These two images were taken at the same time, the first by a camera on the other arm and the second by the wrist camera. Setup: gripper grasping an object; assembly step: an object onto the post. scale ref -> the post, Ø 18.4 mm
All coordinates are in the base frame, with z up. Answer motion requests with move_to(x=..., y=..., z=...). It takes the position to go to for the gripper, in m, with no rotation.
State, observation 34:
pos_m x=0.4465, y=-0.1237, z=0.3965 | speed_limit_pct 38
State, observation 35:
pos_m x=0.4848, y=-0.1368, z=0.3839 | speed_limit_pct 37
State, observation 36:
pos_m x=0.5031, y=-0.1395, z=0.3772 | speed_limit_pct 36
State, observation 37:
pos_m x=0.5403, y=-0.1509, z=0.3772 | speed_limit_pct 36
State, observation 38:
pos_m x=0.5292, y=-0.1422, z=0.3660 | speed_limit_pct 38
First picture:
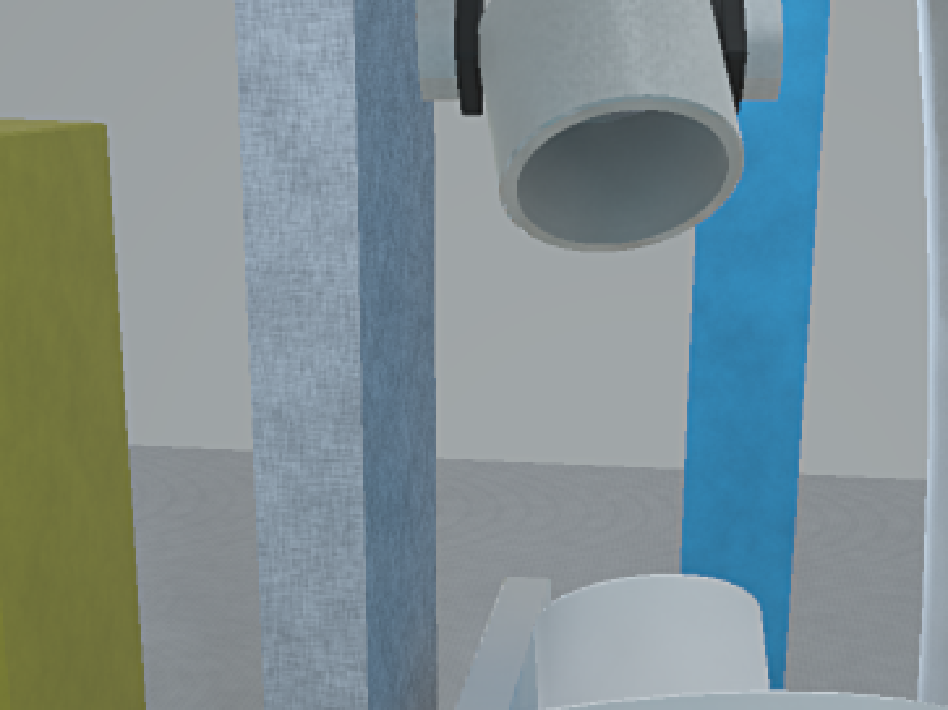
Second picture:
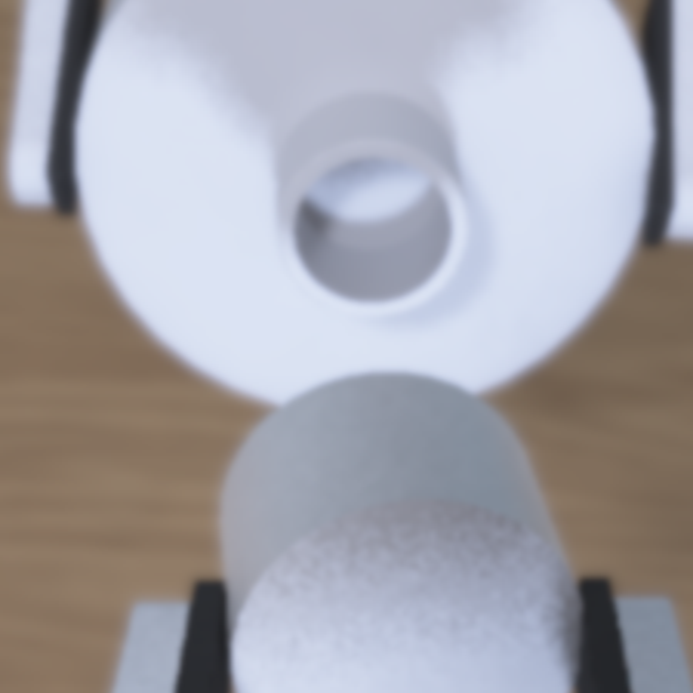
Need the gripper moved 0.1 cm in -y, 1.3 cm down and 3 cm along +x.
move_to(x=0.5592, y=-0.1432, z=0.3530)
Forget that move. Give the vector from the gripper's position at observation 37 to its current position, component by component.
x=-0.0111, y=0.0087, z=-0.0112
